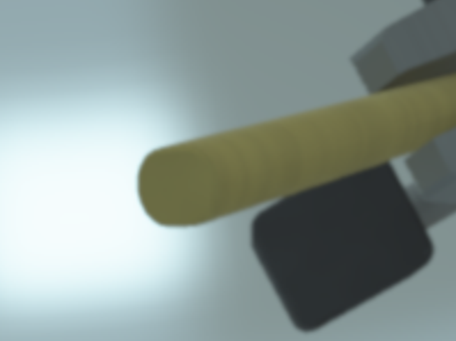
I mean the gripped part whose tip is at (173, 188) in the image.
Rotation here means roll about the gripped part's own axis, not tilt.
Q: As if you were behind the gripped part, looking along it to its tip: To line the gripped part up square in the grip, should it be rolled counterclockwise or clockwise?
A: Clockwise
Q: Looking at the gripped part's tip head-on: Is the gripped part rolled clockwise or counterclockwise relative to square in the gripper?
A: Clockwise
